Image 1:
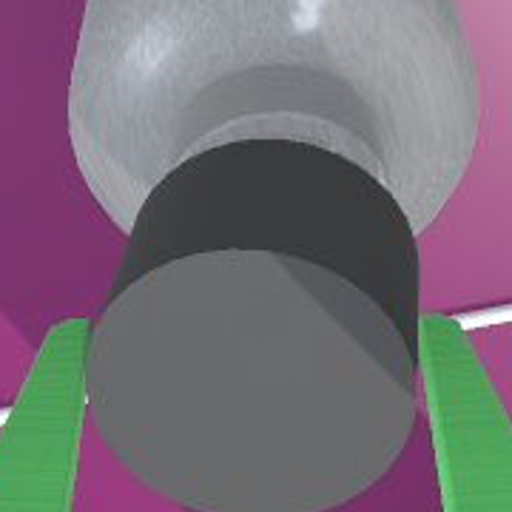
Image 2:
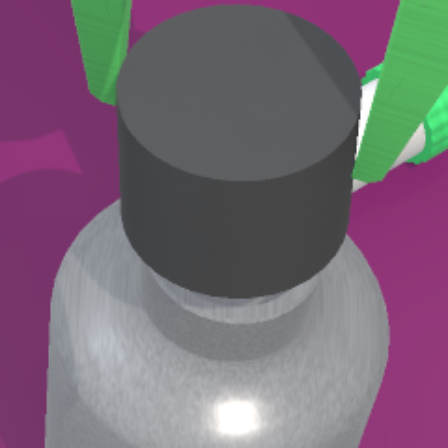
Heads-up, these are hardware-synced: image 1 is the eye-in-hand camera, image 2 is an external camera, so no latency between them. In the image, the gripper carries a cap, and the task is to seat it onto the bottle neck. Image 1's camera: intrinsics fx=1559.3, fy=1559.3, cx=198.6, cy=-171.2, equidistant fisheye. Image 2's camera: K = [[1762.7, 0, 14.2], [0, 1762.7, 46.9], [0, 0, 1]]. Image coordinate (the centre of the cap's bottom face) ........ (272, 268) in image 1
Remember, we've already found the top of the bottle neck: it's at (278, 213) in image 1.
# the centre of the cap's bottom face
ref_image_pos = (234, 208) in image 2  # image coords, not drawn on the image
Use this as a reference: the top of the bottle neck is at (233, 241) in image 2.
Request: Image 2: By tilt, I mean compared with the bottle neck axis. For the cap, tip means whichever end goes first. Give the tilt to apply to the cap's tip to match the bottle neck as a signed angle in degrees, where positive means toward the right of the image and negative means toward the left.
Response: -5.6°

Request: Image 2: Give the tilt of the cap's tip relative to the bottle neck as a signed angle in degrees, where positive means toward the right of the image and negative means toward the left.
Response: +5.6°

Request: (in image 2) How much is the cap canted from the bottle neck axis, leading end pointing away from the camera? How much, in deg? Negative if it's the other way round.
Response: -6.1

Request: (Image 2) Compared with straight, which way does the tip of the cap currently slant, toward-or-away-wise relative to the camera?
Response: Toward the camera

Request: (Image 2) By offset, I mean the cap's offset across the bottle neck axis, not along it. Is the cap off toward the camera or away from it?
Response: toward

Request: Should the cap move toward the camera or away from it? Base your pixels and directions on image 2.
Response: away
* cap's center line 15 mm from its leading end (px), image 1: (259, 339)
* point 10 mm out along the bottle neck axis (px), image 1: (280, 262)
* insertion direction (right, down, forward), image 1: [0.02, -0.32, 0.95]
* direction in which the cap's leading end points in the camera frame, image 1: [0.14, -0.24, 0.96]
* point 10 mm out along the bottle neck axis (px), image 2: (241, 204)
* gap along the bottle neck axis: 9.9 mm
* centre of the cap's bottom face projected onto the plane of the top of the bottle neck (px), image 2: (227, 244)
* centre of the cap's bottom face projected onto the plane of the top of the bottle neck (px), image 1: (271, 220)

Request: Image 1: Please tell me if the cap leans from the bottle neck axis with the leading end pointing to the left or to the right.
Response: right
